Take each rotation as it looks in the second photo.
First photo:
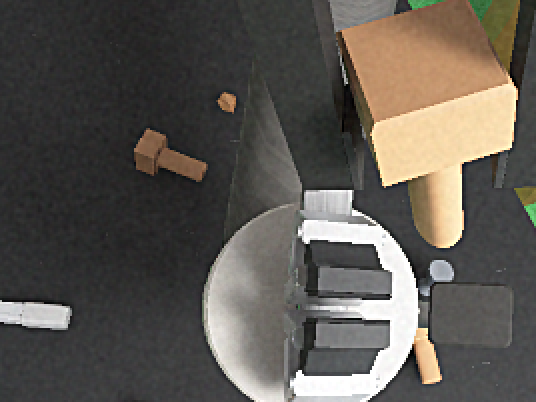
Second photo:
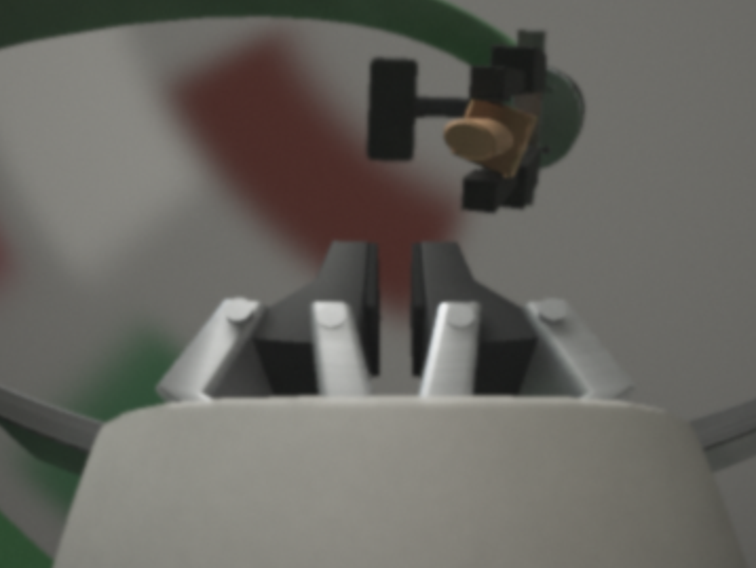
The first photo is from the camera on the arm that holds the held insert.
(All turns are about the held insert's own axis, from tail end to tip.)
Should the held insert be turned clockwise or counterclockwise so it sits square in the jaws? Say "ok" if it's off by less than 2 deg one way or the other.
counterclockwise

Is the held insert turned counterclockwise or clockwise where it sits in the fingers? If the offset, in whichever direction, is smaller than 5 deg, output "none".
clockwise
